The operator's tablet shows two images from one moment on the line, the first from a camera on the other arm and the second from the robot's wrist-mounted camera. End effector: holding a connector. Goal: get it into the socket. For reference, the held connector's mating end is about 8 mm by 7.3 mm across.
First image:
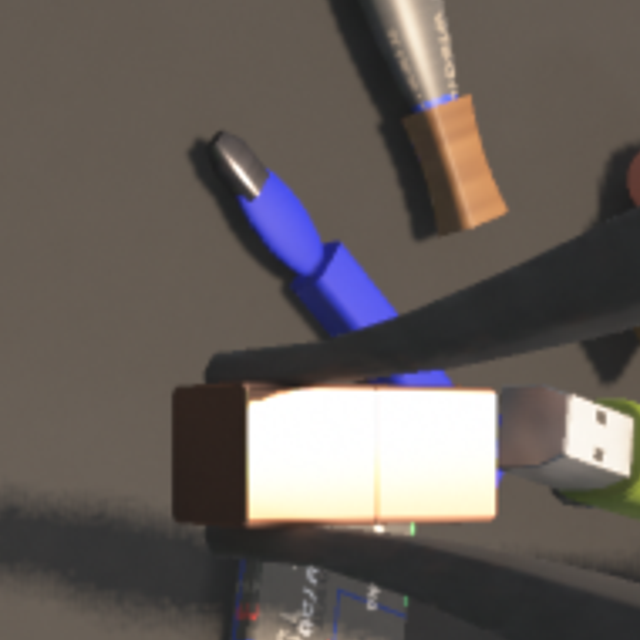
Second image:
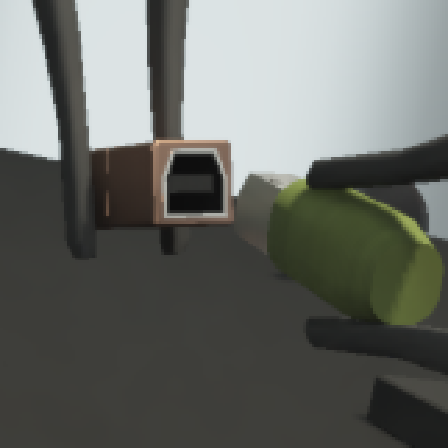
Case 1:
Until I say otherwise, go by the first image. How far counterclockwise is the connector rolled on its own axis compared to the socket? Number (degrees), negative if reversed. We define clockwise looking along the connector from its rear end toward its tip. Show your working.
Across its tip, its midline runs from (528, 468) to (535, 383)
Matched to the socket, that would run from (527, 468) to (537, 383)
So it's rolled about 3° clockwise
=> -3

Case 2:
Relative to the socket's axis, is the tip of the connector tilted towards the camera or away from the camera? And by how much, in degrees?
14 deg towards

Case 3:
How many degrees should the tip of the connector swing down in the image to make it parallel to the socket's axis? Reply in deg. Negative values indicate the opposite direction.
10

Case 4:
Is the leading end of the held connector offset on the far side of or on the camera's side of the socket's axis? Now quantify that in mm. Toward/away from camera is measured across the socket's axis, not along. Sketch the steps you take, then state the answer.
The first image: tip at (532, 425), socket at (453, 454)
The second image: tip at (266, 202), socket at (194, 183)
Let g be the gap along the axis, d the offset away from the first image's camera, and s the offset downward in the first image
s ≈ -2.6 mm
In the first image it looks 7.0 mm out along the axis: 0.74 g - 0.68 d - 0.01 s = 7.0
In the second image it looks 2.9 mm across the axis (down is positive): 1.0 d - 0.04 s = 2.9
Solving: g = 12.0 mm, d = 2.8 mm
=> 2.8 mm to the far side
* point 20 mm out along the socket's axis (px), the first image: (617, 454)
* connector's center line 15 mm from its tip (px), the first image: (612, 454)
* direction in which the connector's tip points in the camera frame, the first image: [-0.75, -0.18, -0.64]
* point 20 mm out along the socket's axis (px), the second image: (284, 176)
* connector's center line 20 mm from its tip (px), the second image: (339, 244)
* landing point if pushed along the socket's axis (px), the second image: (213, 205)
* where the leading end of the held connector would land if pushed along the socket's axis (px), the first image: (431, 424)
